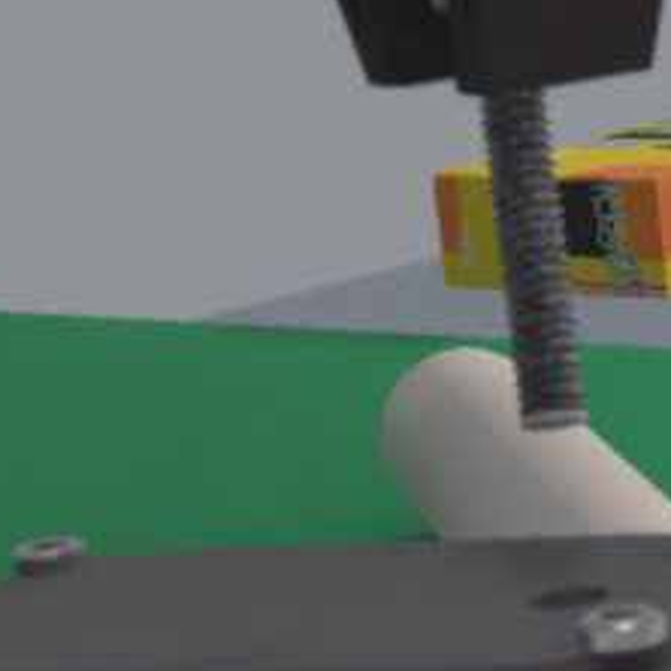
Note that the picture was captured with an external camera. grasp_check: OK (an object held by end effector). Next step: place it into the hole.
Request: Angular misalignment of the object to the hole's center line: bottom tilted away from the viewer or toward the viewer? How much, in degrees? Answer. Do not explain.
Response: toward, 20.6 degrees

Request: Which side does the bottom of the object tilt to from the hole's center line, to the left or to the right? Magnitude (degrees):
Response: right, 0.7 degrees

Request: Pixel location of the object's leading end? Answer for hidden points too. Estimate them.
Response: [554, 424]

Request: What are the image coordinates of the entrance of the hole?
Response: [567, 598]

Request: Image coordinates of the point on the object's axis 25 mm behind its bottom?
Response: [516, 131]

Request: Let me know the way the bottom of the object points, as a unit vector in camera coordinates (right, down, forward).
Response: [0.14, 0.96, -0.24]

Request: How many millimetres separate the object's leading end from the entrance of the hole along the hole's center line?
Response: 14.1 mm

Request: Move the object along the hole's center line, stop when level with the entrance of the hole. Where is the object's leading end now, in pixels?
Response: [574, 592]

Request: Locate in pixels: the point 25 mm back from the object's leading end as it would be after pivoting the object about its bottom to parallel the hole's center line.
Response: [519, 124]

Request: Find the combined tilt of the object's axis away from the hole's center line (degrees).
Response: 20.6 degrees
